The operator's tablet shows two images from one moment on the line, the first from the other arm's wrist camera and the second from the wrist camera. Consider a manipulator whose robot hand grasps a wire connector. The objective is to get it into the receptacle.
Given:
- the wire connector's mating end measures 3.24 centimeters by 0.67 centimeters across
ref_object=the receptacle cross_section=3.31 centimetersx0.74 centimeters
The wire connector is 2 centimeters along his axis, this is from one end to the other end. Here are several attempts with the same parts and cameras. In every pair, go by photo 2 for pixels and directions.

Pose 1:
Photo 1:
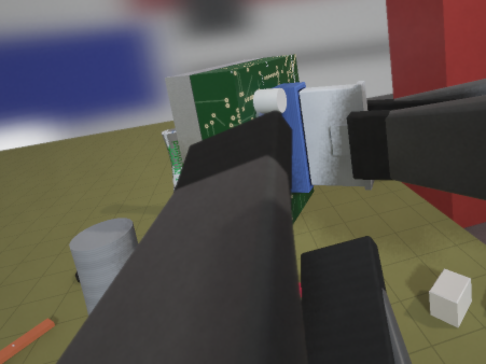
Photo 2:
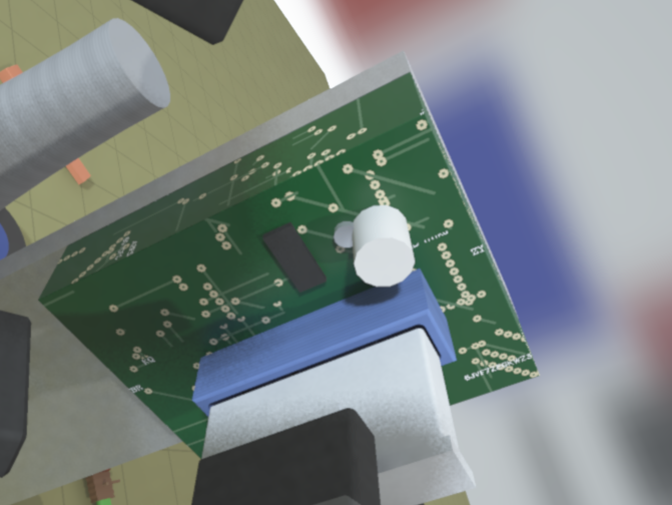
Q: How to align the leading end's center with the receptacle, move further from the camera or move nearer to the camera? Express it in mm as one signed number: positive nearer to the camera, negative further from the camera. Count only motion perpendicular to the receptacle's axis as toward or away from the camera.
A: 0.0

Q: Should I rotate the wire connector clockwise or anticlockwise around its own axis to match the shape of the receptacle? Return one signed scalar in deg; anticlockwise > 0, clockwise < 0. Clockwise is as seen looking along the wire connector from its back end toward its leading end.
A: 0
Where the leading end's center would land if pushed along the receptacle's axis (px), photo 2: [320, 382]

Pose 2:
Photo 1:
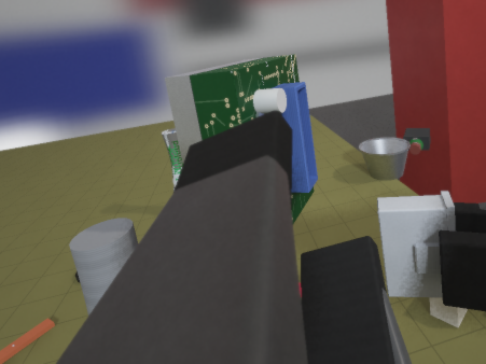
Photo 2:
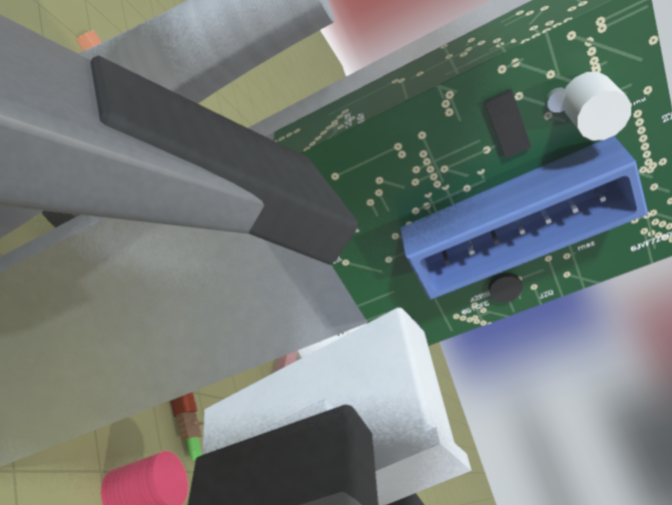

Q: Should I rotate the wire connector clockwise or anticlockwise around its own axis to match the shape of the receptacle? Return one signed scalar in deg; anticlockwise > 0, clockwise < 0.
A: -8
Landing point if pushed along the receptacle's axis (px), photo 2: [310, 271]

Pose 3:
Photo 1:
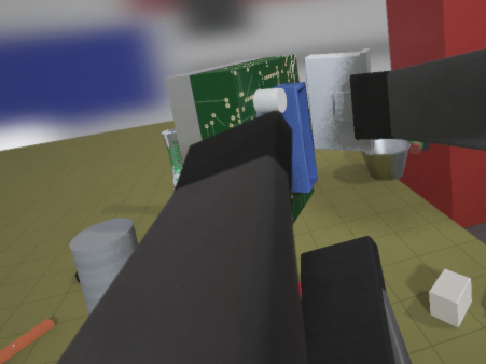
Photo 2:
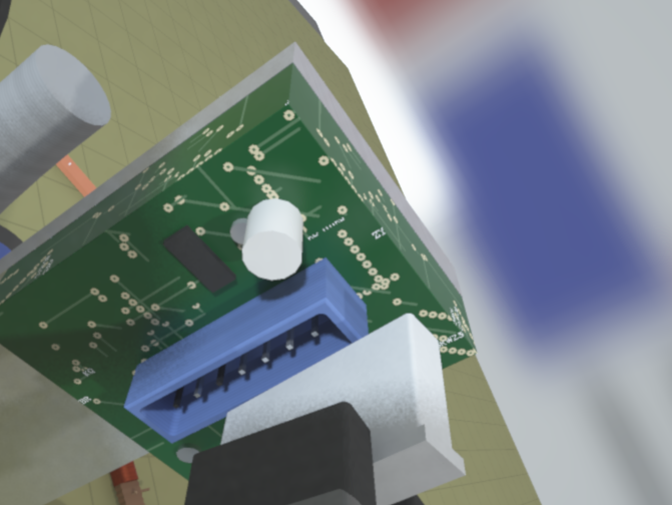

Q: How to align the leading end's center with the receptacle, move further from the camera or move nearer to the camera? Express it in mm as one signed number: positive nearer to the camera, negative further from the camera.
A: -2.2

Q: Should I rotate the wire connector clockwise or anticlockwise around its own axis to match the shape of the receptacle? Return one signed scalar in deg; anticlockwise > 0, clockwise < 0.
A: -5
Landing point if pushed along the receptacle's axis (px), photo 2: [325, 373]

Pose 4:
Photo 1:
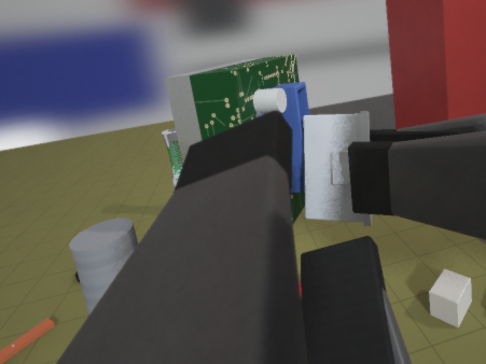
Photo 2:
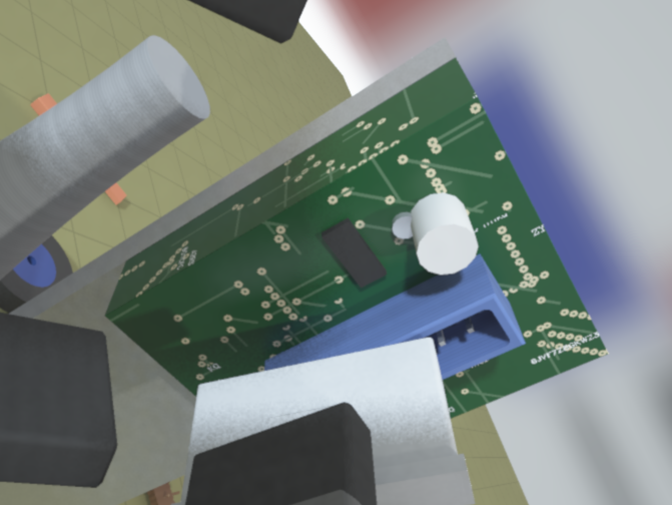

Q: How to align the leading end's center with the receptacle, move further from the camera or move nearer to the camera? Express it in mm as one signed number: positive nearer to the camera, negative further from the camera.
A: -1.6

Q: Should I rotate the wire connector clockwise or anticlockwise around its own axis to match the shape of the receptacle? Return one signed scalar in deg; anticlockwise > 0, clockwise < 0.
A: 17
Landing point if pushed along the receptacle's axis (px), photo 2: [317, 372]
